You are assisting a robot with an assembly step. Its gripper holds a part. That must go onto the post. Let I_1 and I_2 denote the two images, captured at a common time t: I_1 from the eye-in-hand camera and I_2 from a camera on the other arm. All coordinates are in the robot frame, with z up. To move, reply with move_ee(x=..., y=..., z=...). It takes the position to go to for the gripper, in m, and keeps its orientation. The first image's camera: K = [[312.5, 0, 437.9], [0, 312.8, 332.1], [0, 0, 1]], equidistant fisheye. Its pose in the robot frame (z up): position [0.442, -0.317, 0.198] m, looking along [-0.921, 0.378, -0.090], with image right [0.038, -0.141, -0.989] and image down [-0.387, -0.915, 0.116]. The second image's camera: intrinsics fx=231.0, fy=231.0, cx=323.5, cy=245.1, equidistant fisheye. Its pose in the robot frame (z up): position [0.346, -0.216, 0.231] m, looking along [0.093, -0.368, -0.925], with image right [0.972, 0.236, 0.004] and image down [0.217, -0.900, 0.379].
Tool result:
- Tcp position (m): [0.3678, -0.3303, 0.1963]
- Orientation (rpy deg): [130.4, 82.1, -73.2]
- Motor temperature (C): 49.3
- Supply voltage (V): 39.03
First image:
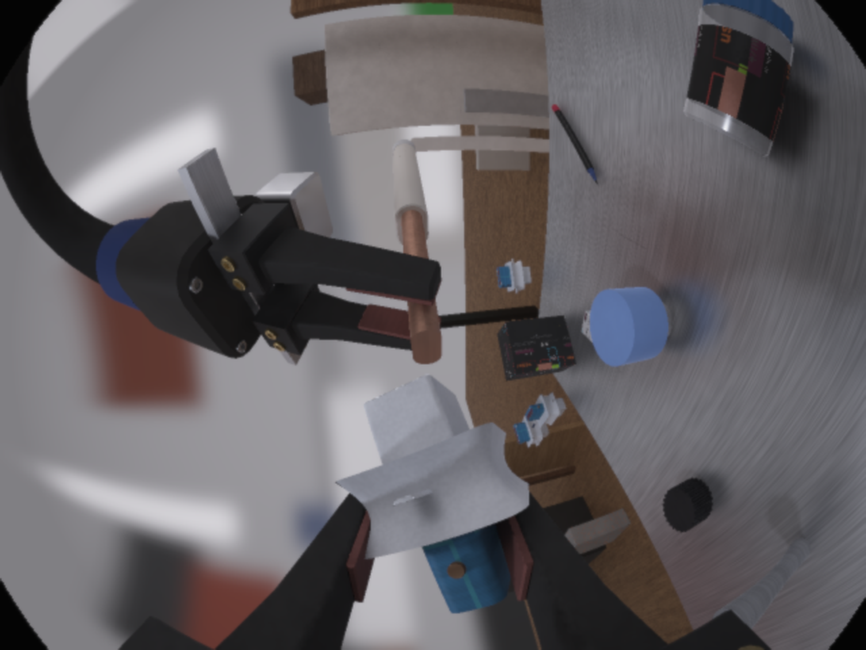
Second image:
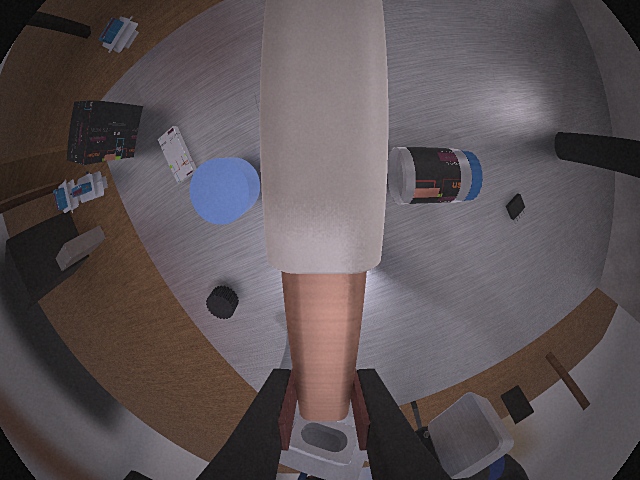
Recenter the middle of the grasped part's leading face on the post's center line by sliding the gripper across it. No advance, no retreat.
move_ee(x=0.3677, y=-0.3304, z=0.1917)
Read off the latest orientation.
[130.4, 82.1, -73.2]
